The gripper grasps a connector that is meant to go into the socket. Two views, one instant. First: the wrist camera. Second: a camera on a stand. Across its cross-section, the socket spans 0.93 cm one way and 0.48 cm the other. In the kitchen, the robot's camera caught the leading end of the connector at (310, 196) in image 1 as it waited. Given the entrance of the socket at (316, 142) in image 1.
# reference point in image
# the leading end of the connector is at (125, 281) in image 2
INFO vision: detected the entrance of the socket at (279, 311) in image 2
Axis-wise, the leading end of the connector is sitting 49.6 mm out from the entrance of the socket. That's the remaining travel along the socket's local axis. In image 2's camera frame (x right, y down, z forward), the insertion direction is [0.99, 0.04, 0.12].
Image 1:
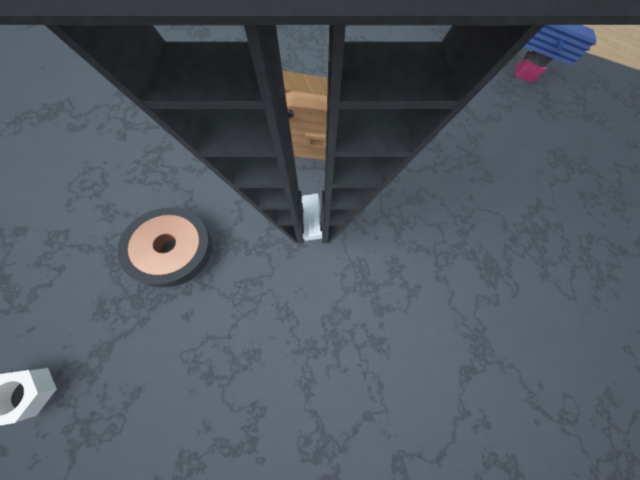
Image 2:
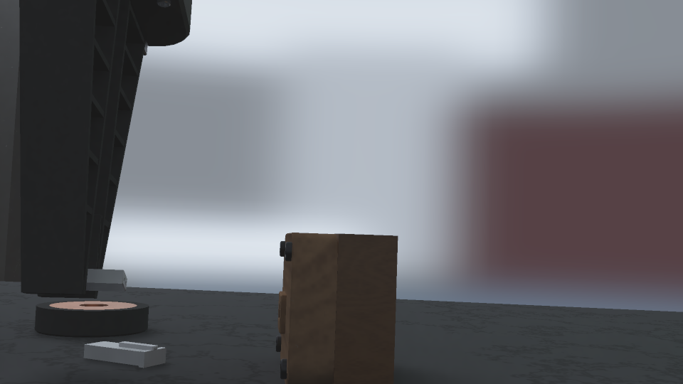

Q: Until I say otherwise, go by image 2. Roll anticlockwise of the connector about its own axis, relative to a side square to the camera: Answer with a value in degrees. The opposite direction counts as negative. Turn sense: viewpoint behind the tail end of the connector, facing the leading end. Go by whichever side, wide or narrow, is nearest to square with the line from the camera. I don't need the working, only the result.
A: 17

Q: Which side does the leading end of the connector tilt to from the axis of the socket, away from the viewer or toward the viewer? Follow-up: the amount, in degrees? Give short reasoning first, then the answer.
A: Leading end at (125, 281)
10 mm back along its center line: (92, 280)
If it were straight, that would be at (93, 280)
The difference has a component of 0.4 px toward the viewer
At about 0.74 px/mm, that's 0.4 / 0.74 = 0.5 mm
Its tail end leans asin(0.5 / 10) = 3° that way, so its leading end points away from the viewer
Final answer: Away, 3°

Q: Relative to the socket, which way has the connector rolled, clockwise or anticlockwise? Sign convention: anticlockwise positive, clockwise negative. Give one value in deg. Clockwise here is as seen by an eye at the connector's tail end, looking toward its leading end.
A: 21

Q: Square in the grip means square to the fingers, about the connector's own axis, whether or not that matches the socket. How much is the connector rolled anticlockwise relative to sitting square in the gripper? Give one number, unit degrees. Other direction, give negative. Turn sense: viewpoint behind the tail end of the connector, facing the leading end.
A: 12

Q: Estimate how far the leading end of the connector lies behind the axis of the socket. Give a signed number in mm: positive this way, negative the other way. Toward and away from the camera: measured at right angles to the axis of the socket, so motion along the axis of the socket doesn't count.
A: 4.2

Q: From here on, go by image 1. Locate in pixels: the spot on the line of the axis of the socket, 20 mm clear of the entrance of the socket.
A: (316, 165)

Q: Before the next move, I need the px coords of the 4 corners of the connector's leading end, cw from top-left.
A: (302, 195), (317, 193), (319, 197), (304, 199)

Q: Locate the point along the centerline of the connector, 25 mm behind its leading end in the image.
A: (313, 235)

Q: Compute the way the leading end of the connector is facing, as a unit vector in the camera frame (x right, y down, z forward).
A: [-0.06, -0.93, 0.37]

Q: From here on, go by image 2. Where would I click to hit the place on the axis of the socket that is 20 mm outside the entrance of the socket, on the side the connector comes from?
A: (216, 310)

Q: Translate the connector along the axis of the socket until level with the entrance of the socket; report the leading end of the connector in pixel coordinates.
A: (279, 285)

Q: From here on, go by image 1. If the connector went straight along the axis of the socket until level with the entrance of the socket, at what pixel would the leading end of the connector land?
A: (310, 132)

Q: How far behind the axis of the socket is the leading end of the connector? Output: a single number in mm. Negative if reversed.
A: -8.7

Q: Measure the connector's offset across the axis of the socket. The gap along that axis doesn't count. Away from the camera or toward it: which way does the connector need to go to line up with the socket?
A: away

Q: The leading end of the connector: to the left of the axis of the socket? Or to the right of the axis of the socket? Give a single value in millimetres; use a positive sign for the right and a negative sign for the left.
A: -3.8

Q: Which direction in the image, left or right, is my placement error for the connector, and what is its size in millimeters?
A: Left, 3.8 mm
